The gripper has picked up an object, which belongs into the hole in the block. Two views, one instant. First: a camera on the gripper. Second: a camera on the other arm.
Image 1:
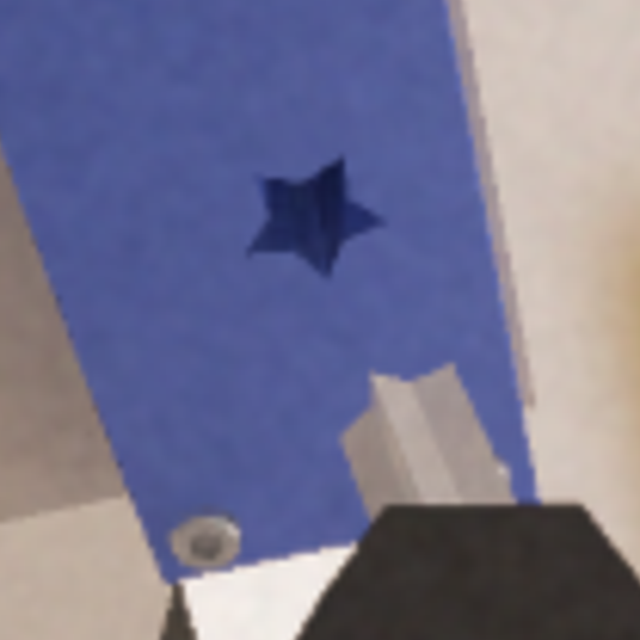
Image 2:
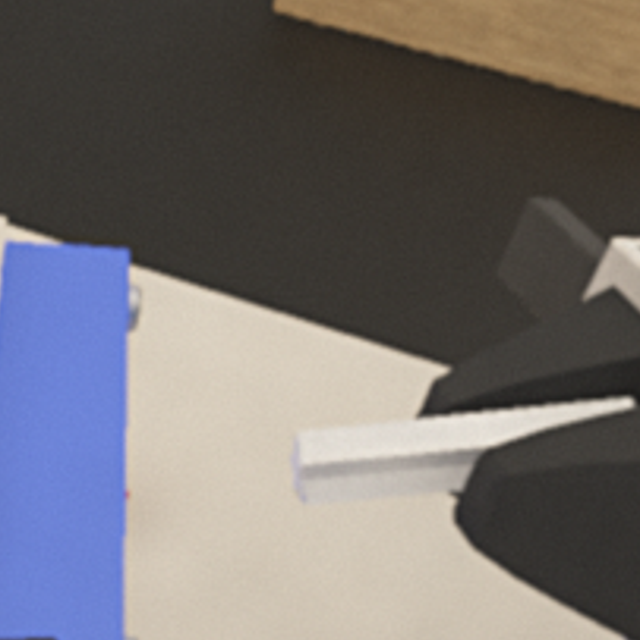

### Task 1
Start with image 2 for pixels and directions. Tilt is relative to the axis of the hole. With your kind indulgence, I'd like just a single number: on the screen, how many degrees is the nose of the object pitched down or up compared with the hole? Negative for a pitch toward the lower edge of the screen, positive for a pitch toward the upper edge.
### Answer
-11°
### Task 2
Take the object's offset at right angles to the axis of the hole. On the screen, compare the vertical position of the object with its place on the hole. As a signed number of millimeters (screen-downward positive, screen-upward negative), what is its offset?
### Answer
-5.5 mm
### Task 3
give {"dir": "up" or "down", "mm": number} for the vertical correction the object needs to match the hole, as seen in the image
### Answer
{"dir": "down", "mm": 5.5}
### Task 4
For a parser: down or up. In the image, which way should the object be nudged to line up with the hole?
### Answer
down
